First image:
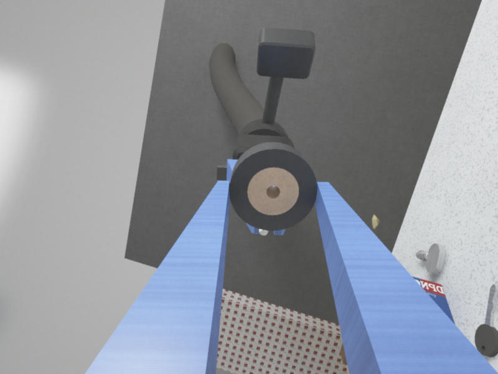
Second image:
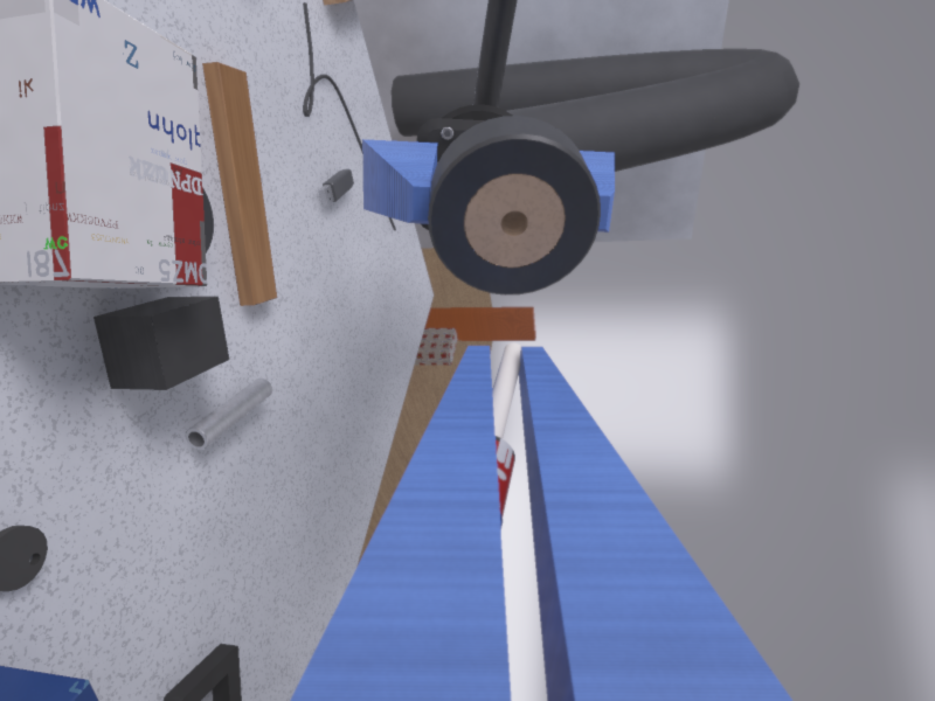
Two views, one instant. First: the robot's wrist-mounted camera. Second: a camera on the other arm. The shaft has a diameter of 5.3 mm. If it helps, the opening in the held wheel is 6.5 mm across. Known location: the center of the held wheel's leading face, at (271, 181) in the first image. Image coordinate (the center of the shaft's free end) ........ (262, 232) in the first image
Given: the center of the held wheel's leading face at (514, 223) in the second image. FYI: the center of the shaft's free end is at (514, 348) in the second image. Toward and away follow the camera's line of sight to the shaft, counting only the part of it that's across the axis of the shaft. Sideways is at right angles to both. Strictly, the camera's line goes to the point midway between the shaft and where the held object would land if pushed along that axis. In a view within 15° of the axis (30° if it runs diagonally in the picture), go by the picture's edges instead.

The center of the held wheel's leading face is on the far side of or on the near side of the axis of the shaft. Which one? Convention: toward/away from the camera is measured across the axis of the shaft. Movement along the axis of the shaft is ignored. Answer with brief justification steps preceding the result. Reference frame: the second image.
The second image: leading end at (514, 223), shaft at (514, 348)
The first image: leading end at (271, 181), shaft at (262, 232)
Let g be the gap along the axis, d the offset away from the second image's camera, and s the offset to the right in the second image
s ≈ -9.6 mm
In the second image it looks 28.9 mm out along the axis: 0.61 g - 0.79 d - 0.04 s = 28.9
In the first image it looks -25.7 mm out along the axis: 0.52 g + 0.76 d + 0.4 s = -25.7
Solving: g = 5.0 mm, d = -32.2 mm
=> near side

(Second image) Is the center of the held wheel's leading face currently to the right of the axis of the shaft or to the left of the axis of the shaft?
left

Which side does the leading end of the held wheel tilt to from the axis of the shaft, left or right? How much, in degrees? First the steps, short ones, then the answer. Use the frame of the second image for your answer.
Leading end at (514, 223)
10 mm back along its center line: (511, 206)
If it were straight, that would be at (520, 207)
The difference has a component of 9.3 px left
At about 3.93 px/mm, that's 9.3 / 3.93 = 2.4 mm
Its tail end leans asin(2.4 / 10) = 14° that way, so its leading end points right
=> right, 14 deg
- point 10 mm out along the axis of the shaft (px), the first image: (259, 241)
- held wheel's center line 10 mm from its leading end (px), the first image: (272, 188)
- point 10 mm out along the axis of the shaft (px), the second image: (520, 327)
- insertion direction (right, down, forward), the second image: [-0.23, 0.59, -0.77]
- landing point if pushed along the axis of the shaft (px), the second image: (511, 232)
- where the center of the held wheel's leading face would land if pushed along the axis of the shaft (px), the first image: (273, 178)
